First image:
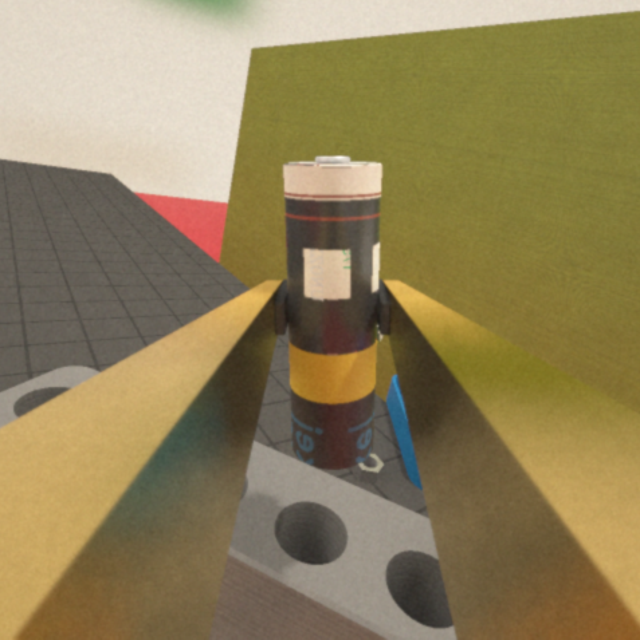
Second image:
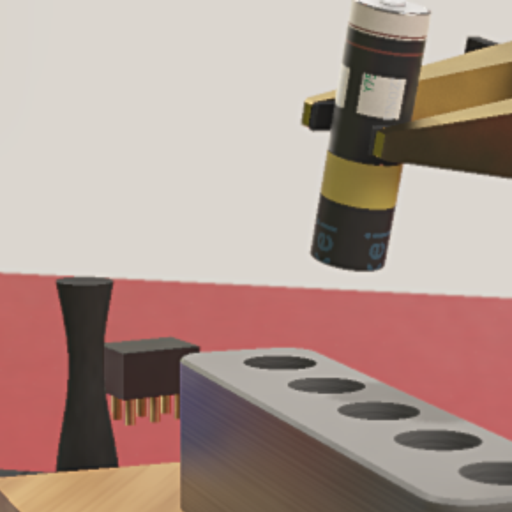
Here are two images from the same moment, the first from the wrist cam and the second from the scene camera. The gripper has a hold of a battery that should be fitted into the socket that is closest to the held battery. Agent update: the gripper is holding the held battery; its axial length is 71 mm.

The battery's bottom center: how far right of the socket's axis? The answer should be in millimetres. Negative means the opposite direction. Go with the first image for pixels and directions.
-0.3

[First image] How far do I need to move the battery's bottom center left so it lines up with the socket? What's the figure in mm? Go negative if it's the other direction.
-0.3

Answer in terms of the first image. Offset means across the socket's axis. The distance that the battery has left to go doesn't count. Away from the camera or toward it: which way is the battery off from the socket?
toward

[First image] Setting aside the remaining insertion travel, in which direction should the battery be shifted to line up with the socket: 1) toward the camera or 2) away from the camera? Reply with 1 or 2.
2

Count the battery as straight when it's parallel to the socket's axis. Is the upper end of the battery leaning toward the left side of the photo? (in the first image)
Yes

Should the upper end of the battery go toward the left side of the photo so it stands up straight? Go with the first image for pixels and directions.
No

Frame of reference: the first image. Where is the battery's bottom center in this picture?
[332, 443]

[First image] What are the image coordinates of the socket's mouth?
[311, 530]

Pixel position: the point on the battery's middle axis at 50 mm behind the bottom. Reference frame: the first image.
[332, 253]

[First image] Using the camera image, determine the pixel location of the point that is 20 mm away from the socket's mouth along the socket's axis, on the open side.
[325, 474]

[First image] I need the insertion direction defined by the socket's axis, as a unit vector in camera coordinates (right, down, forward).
[-0.21, 0.94, 0.27]

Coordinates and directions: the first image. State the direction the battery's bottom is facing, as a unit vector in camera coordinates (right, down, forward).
[0.00, 0.96, 0.27]

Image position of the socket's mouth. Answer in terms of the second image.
[326, 385]

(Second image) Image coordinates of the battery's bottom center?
[347, 260]

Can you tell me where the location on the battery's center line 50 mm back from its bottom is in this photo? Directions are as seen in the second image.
[378, 80]

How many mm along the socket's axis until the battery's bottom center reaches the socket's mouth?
34.7 mm

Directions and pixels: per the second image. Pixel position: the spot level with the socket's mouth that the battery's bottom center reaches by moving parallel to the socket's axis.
[344, 383]

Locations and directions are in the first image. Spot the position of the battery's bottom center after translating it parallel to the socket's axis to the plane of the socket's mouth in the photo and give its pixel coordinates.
[306, 547]

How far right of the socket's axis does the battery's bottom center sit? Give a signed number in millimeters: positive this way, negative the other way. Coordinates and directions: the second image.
5.0
